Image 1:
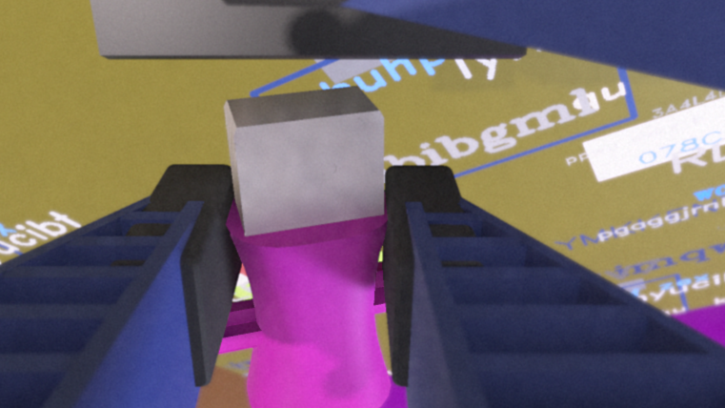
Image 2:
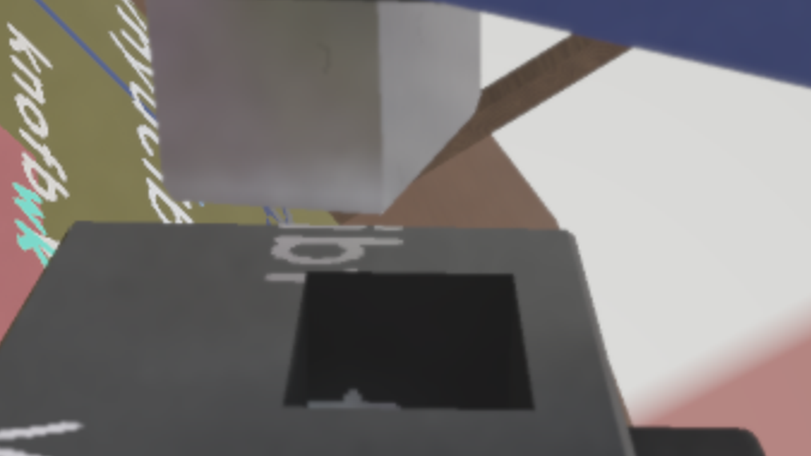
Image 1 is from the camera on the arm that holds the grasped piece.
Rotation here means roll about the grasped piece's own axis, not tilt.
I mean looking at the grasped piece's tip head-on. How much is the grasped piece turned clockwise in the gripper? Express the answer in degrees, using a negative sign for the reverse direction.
-15

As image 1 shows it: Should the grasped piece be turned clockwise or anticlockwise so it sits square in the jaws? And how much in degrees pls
15 degrees clockwise

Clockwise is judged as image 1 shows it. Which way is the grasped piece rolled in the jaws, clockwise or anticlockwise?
Anticlockwise
